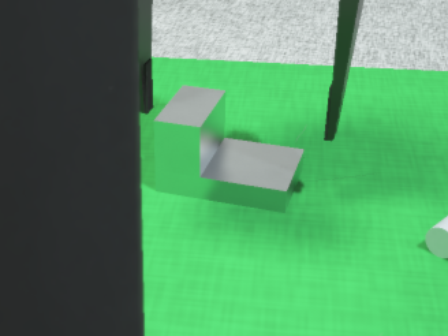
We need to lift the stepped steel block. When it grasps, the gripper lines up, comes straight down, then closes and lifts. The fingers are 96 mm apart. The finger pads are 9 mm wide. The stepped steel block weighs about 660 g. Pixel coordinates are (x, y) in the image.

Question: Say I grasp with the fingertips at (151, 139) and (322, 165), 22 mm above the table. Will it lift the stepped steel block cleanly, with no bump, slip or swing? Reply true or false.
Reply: true
